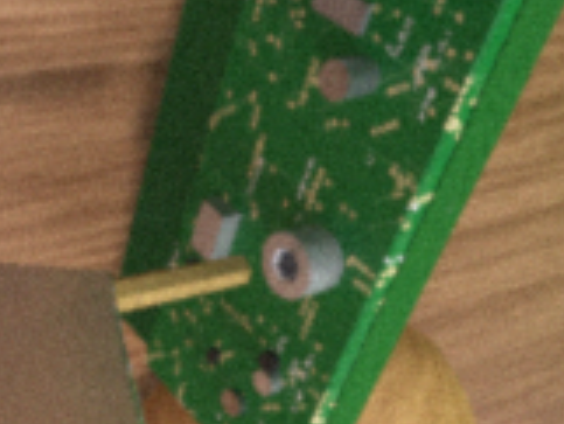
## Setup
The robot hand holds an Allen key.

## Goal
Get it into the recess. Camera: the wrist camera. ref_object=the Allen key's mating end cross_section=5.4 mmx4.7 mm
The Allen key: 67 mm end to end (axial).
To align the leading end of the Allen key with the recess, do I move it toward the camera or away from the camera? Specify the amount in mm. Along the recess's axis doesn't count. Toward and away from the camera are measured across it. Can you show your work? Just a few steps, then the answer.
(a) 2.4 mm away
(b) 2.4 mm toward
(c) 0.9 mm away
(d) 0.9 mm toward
Leading end at [241, 268], recess at [285, 266]
Gap along the axis ≈ 7.3 mm
Pushed straight in, it lands at [273, 259]
Its miss has a component of 9.3 px away from the camera
Scale that way ≈ 3.87 px/mm
Offset = 9.3 / 3.87 = 2.4 mm
Answer: b
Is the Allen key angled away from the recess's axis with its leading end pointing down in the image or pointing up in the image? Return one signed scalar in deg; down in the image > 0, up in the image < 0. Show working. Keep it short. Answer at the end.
Leading end at [241, 268]
20 mm back along its center line: [149, 288]
If it were straight, that would be at [147, 295]
The difference has a component of 6.5 px up in the image
At about 6.14 px/mm, that's 6.5 / 6.14 = 1.1 mm
Its rear end leans asin(1.1 / 20) = 3° that way, so its leading end points down in the image
Answer: +3
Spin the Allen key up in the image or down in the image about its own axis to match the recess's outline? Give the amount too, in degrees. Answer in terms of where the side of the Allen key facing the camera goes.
Unclear from this view: somewhere between 5 deg up and 34 deg down. A closer look or another angle would help.
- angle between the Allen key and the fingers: 60 deg
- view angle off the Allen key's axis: 48 deg
